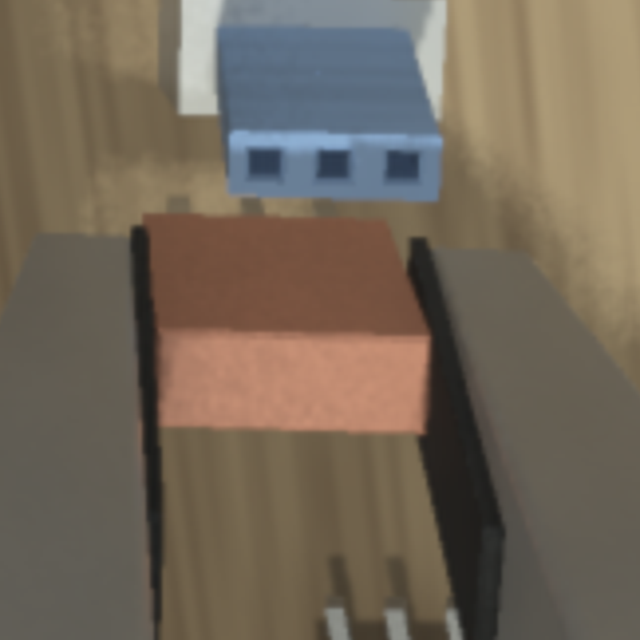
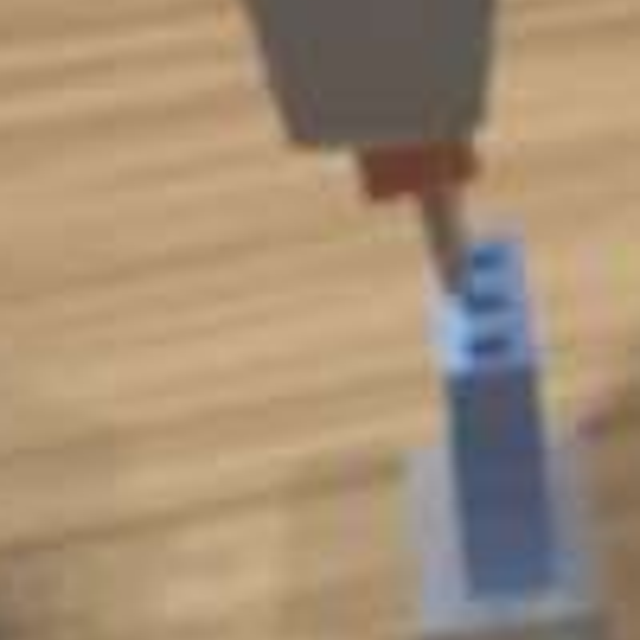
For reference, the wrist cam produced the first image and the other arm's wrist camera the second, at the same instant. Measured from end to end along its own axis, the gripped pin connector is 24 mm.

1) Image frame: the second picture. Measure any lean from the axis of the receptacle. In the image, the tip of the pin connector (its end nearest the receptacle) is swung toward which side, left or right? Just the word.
right

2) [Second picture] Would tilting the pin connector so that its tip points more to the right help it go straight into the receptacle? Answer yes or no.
no

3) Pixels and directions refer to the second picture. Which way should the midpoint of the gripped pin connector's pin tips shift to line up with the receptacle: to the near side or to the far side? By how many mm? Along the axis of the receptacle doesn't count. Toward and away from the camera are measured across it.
6.8 mm to the far side

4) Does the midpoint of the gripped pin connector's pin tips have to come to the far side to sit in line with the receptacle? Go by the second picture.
yes
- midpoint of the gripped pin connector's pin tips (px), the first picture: [250, 207]
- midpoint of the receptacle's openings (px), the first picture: [334, 166]
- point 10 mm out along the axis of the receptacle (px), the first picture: [351, 248]
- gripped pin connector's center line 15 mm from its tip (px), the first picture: [275, 312]
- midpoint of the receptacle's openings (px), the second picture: [482, 299]
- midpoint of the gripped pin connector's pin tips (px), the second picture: [454, 247]
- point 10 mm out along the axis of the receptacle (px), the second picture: [468, 149]
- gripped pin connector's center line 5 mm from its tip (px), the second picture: [432, 169]
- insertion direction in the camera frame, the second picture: [0.01, 0.91, 0.40]
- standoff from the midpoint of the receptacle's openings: 7.5 mm
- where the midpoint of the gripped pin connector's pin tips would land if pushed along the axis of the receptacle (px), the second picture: [465, 362]
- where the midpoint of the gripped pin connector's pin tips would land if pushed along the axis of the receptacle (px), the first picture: [242, 147]
